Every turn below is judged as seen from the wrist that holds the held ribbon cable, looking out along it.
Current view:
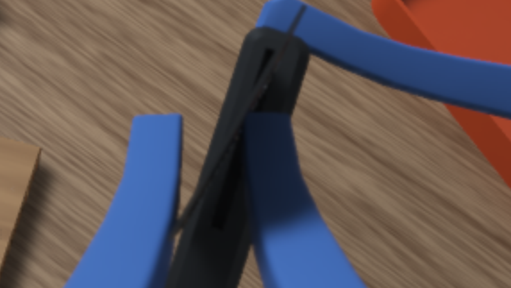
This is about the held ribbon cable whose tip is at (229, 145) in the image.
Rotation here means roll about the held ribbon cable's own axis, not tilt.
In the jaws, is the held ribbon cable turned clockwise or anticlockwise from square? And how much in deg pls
clockwise, 31°

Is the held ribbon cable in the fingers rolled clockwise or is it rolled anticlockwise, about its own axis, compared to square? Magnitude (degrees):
clockwise, 31°
